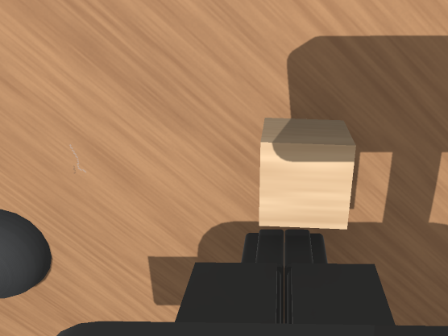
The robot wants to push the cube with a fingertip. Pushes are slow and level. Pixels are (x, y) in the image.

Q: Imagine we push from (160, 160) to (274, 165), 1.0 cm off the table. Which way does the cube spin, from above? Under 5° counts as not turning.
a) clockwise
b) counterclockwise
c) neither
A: c
